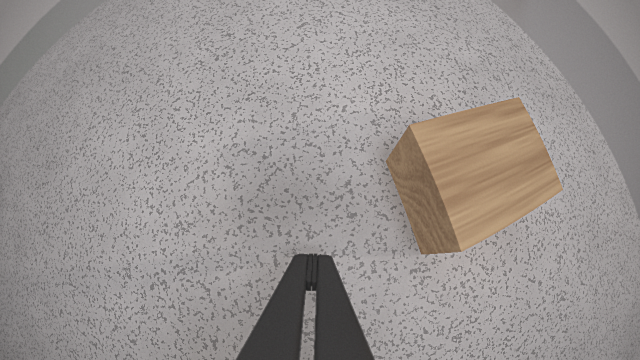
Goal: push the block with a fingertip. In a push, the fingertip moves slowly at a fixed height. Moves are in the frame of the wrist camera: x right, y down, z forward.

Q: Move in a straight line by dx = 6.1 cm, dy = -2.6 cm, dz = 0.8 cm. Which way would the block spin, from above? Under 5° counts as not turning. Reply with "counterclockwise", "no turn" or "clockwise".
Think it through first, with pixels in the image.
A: The push goes from (313, 257) to (434, 199).
In the image, it goes mostly right.
The center of mass is at (477, 174). Projected to the push's height, it's at (471, 178).
The push's line passes through the center of mass.
Pushing right, through the center of mass, slides it with almost no turn.
Answer: no turn
